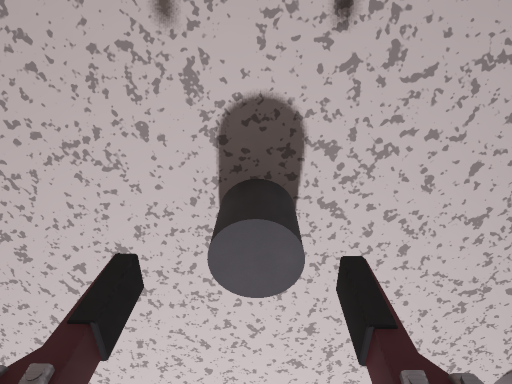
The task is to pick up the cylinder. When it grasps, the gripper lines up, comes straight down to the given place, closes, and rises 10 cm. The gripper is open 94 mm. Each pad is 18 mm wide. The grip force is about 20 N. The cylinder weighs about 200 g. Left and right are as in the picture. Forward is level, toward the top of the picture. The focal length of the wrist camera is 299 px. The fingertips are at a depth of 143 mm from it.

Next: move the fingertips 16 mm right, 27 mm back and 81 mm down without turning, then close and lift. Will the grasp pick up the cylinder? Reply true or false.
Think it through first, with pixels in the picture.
Open fingertips: [206, 228] and [329, 229]
Their height above the table: 34 mm
Way in: clear.
The fingers overlap it by 32 mm from their tips.
Width at the pads: 65 mm
Once gripped, the pads press on it head-on.
Weight: about 200 g
Center of mass: [256, 234], 6 mm horizontally from the middle of where it's gripped
The pads can hold that.
Answer: true
